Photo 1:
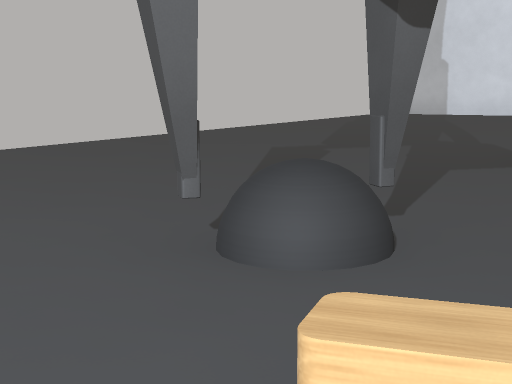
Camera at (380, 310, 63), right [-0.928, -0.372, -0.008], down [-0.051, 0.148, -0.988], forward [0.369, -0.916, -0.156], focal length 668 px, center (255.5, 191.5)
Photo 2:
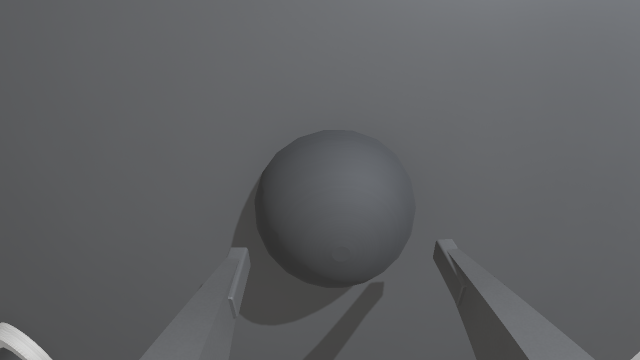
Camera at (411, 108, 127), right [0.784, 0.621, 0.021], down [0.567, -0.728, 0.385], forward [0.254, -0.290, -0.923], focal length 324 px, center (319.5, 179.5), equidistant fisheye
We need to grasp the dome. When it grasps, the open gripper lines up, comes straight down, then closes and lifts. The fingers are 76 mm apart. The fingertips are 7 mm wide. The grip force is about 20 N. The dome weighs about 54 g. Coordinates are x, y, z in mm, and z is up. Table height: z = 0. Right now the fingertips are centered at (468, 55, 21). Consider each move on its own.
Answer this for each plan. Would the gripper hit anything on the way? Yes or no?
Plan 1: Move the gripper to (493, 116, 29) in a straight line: Yes
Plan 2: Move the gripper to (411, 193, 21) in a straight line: No
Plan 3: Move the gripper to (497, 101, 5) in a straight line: Yes
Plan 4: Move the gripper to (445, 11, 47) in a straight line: No
